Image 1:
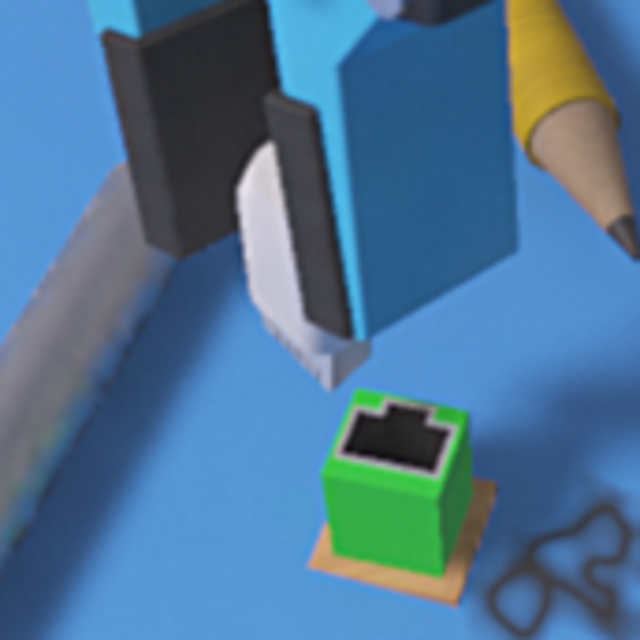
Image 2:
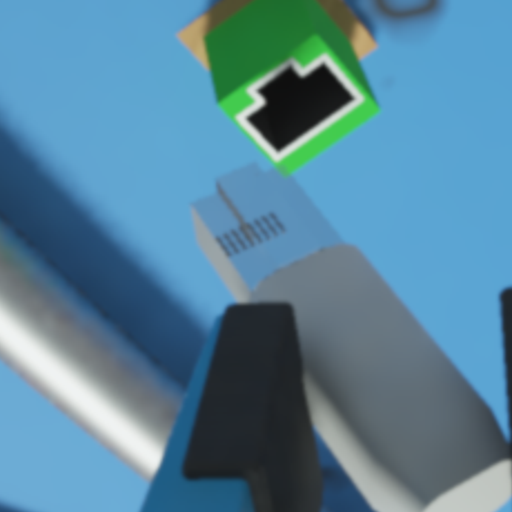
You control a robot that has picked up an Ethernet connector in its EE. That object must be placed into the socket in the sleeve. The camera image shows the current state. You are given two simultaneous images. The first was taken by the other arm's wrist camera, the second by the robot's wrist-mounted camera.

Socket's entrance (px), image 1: [395, 441]
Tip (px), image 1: [317, 342]
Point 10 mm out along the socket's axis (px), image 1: [390, 389]
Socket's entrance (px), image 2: [300, 108]
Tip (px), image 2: [238, 202]
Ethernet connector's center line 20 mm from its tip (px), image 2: [328, 322]
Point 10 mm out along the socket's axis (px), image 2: [315, 153]
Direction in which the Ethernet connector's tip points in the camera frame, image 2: [-0.53, -0.49, 0.69]
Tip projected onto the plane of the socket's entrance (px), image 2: [225, 140]
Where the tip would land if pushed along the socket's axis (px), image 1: [327, 411]
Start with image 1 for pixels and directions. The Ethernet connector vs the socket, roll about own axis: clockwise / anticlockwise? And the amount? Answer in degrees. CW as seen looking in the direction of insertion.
Clockwise, 29°
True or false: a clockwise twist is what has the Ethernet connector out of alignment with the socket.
True
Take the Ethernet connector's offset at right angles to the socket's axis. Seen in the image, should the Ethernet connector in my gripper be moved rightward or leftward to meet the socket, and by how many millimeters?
Rightward, 8 mm
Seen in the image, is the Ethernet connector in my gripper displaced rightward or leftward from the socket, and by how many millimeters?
Leftward, 8 mm
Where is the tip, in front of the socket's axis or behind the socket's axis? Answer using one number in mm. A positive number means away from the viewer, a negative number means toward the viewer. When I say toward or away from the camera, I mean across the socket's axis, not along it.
6
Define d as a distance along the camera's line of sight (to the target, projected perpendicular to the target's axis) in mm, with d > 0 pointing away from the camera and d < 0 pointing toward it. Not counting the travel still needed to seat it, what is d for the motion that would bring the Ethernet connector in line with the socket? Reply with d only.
-6
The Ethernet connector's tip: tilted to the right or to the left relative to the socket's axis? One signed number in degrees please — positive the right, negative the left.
-3
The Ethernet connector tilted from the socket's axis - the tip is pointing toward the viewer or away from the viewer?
Away
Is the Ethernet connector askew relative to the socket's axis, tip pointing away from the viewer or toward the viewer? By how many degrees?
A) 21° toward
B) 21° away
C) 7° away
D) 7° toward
B
